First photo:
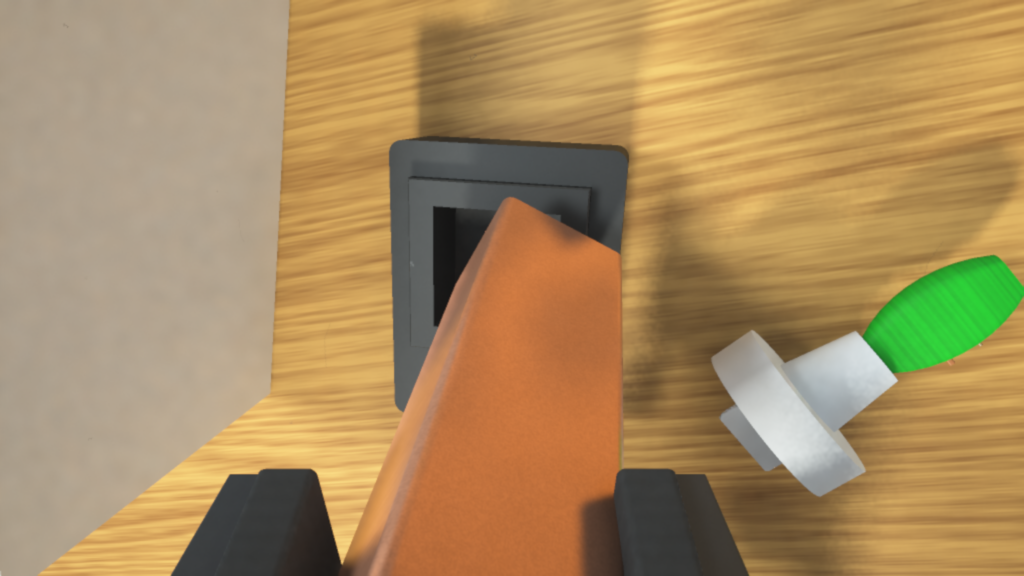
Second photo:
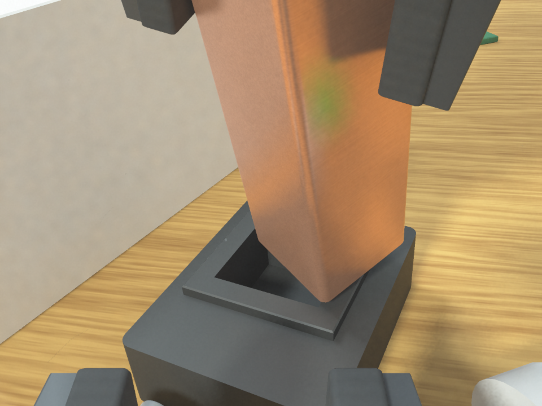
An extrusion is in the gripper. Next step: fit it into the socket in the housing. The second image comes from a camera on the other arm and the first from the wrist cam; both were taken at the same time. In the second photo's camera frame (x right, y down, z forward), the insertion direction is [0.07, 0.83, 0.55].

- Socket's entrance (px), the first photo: [493, 273]
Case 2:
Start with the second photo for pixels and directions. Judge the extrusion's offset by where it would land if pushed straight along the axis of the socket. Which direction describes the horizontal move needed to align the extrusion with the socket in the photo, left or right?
Left
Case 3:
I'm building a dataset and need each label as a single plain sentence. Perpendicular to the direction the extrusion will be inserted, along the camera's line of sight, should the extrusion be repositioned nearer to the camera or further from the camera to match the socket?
It should be repositioned further from the camera.
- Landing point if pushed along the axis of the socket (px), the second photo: [329, 260]
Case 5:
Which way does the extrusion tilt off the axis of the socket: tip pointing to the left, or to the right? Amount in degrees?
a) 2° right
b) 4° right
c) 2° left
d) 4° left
b
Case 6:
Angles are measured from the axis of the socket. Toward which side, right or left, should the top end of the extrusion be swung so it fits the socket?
right
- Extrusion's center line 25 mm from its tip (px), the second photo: [322, 178]
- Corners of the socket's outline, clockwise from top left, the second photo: [264, 216], [358, 238], [318, 307], [214, 277]
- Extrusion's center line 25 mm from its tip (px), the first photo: [520, 341]
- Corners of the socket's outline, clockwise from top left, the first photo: [433, 206], [560, 215], [553, 339], [433, 326]
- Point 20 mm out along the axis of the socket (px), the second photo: [284, 199]
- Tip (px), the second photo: [329, 238]
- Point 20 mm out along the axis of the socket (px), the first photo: [473, 297]
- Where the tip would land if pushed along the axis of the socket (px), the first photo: [540, 266]
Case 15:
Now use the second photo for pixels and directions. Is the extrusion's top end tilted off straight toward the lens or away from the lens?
Toward the lens, 17 degrees.
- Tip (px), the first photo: [535, 274]
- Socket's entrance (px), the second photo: [288, 257]
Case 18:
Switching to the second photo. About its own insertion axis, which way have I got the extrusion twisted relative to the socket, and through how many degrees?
Clockwise, through 28 degrees.
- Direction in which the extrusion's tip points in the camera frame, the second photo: [0.15, 0.63, 0.76]
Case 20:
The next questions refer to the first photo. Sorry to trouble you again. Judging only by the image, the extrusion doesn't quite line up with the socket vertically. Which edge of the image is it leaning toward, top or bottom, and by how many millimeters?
Top, 2.4 mm
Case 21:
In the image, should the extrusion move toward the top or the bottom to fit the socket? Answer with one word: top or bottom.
bottom
